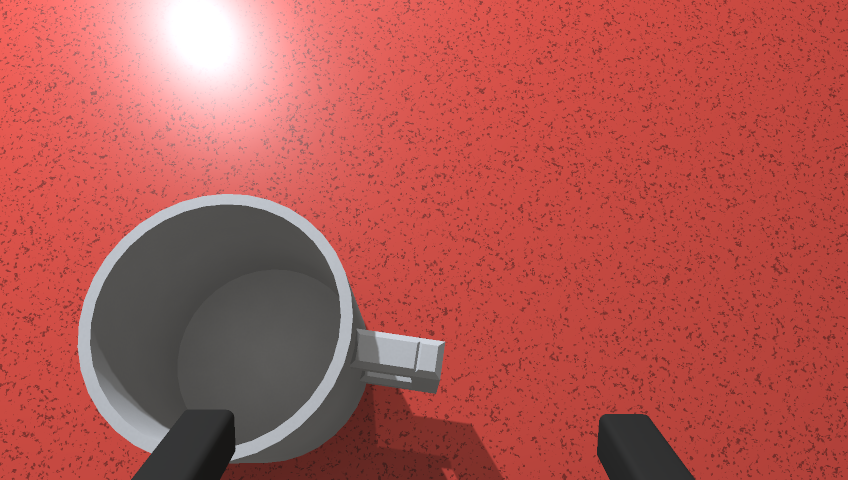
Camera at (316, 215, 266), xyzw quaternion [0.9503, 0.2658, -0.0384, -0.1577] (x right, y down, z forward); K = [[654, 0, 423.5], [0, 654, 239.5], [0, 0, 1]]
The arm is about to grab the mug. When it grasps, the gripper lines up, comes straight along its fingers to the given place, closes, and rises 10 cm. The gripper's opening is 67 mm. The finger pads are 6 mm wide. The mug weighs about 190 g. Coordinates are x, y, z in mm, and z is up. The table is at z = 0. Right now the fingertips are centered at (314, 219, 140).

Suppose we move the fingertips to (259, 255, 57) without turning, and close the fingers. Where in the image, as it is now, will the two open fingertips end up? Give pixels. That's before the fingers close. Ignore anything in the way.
(232, 255) and (433, 258)

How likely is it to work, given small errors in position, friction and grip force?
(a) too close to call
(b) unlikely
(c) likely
c
